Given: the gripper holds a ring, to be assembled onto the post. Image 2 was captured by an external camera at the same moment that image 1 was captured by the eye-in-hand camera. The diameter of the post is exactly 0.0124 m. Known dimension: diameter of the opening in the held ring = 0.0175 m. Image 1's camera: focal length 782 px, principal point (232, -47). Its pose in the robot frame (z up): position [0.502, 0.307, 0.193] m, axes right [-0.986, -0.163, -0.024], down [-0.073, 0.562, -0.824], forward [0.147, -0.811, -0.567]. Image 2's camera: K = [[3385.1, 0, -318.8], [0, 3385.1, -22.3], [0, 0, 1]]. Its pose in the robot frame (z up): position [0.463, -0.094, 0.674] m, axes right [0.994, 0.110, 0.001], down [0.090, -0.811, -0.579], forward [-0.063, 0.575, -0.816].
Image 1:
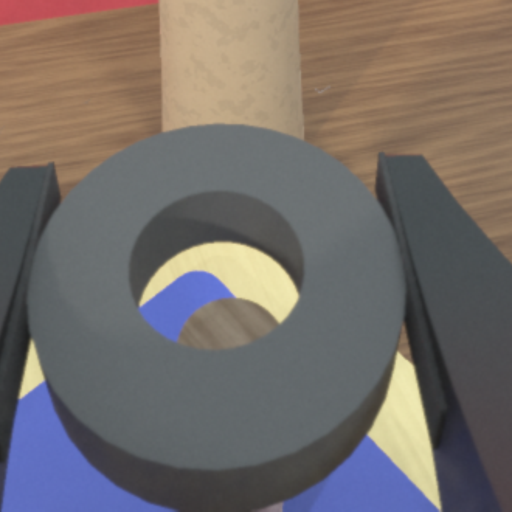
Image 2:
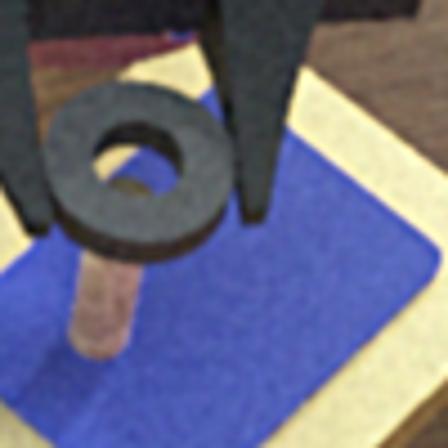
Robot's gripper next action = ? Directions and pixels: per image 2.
It's lined up and straight, so slide it straight on.
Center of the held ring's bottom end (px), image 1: (219, 314)
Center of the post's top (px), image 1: (231, 349)
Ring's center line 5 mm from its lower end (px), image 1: (218, 287)
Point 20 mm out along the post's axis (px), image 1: (226, 237)
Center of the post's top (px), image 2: (124, 202)
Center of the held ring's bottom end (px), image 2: (134, 184)
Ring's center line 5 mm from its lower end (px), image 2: (136, 170)
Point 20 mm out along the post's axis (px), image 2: (136, 147)
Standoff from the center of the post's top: 7 mm
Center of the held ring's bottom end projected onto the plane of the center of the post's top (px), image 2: (130, 202)
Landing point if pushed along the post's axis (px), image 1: (221, 348)
